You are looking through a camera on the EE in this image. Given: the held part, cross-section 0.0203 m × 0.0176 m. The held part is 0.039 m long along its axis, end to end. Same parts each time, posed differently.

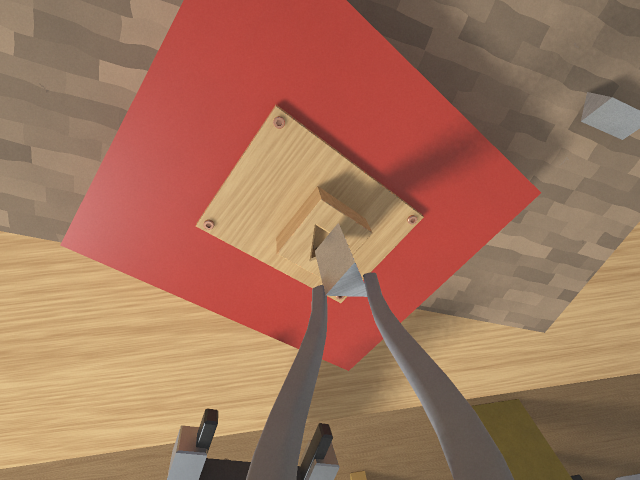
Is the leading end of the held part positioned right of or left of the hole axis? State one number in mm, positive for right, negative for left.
5.4
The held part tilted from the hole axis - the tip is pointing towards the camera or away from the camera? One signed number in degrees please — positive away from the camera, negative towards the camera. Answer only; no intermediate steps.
3
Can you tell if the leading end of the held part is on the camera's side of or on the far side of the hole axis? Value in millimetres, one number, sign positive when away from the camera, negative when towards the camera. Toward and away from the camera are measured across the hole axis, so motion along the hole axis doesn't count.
-4.2
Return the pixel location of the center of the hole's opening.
(324, 243)
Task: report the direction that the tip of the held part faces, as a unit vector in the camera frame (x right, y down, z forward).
[-0.13, -0.46, 0.88]

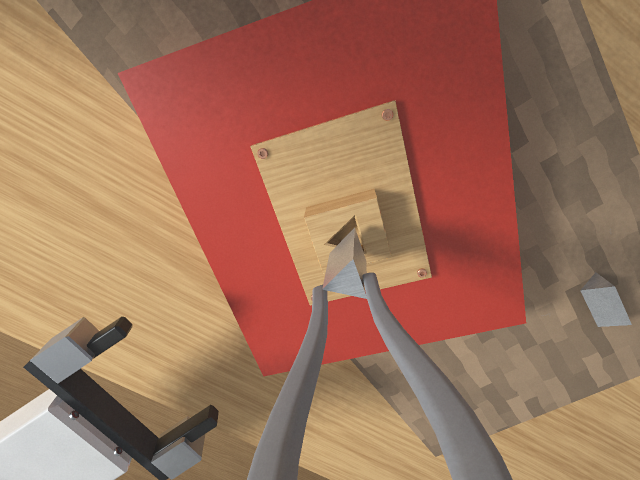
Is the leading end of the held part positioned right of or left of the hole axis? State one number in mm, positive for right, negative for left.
0.4
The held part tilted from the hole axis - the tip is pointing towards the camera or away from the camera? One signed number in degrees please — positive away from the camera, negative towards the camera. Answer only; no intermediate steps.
2
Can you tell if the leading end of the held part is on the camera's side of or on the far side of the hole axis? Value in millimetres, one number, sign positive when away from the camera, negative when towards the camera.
1.9
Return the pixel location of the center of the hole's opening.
(348, 238)
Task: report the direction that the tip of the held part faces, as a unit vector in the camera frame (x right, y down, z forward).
[0.11, -0.37, 0.92]

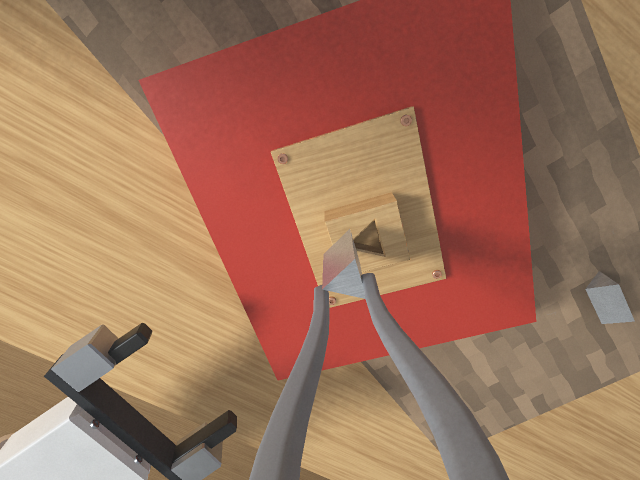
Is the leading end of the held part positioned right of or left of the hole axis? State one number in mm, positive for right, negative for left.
-13.7
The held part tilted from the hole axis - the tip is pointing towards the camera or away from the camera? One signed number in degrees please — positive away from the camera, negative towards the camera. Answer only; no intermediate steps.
3
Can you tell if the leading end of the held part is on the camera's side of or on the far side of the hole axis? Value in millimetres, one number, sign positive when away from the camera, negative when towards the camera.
-3.3
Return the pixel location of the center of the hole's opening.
(368, 241)
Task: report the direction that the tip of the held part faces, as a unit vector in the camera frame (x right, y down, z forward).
[0.02, -0.36, 0.93]

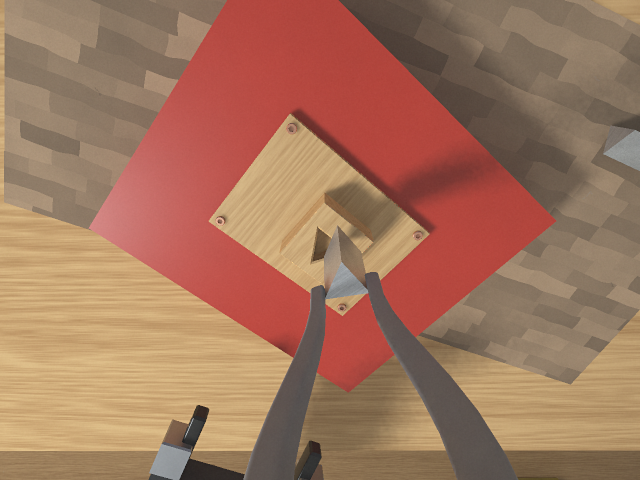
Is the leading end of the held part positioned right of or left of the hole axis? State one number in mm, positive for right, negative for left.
8.1
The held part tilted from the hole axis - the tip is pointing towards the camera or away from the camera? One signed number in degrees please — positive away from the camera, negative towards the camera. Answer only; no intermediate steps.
-1
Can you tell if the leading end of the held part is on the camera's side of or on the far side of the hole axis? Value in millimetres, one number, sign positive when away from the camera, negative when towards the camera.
-6.8
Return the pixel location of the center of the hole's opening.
(326, 247)
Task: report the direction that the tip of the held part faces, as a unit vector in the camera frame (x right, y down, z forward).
[0.00, -0.43, 0.90]

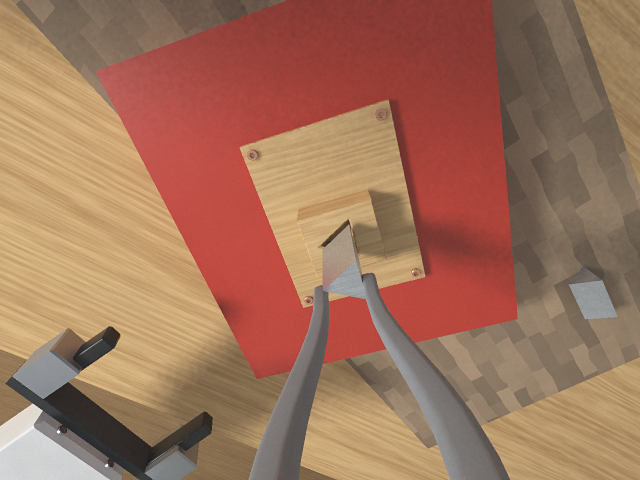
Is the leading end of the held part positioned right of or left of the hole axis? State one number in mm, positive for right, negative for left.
0.0
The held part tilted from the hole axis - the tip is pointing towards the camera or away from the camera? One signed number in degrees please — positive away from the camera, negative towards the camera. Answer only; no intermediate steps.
0
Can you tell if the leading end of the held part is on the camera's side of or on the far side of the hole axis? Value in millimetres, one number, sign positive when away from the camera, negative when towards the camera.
0.0
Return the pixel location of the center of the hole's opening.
(342, 240)
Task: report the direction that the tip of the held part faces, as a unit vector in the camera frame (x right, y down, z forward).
[0.00, -0.43, 0.90]

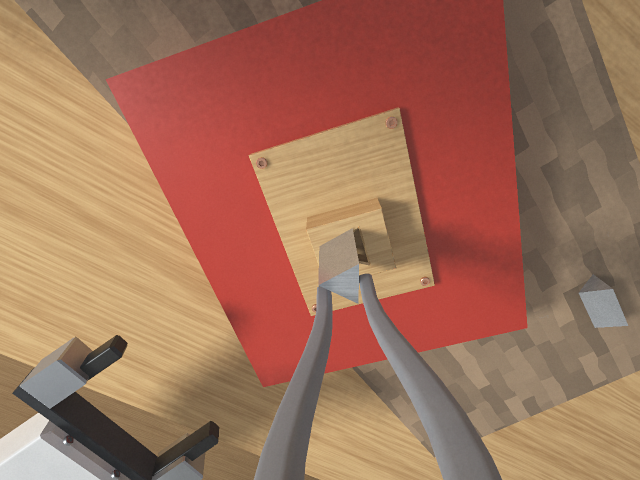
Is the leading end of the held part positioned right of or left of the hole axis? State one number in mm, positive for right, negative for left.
-5.6
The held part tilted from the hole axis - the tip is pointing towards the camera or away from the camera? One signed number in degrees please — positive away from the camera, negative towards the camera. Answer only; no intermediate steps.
1
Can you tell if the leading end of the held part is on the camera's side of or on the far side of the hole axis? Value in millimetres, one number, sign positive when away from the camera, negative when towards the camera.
-3.3
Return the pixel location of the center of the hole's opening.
(352, 249)
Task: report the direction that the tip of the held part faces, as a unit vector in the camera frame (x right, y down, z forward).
[0.01, -0.42, 0.91]

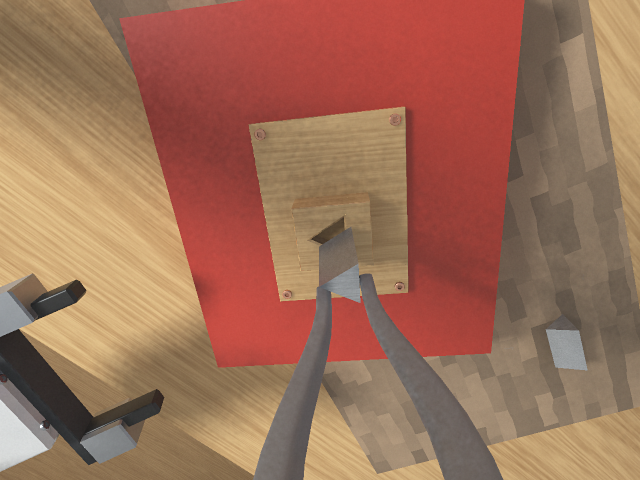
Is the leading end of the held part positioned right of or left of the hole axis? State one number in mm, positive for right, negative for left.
4.0
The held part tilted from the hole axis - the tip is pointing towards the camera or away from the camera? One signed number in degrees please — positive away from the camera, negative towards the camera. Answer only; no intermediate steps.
-3
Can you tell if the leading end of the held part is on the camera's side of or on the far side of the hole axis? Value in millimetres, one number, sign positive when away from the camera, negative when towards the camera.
3.4
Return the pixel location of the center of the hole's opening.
(333, 238)
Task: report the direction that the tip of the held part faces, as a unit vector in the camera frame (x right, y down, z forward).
[0.00, -0.43, 0.90]

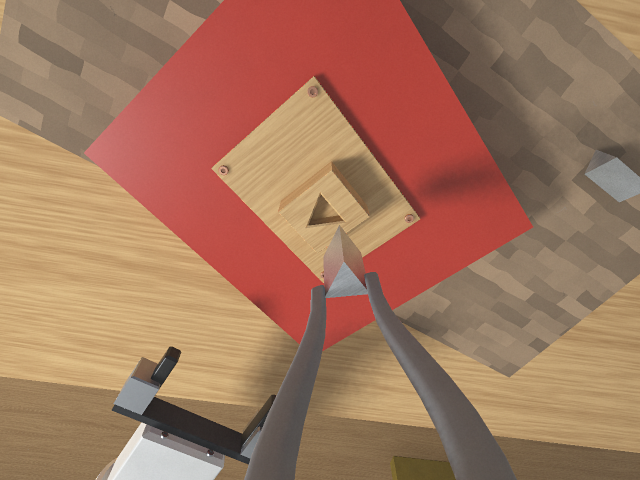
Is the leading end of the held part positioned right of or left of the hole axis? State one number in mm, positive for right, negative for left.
8.6
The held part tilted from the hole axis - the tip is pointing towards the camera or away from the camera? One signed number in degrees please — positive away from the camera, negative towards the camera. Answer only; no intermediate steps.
3
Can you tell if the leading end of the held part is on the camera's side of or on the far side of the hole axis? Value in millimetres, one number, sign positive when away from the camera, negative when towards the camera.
6.2
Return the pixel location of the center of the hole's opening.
(324, 214)
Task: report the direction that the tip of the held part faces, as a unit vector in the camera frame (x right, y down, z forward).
[0.00, -0.43, 0.90]
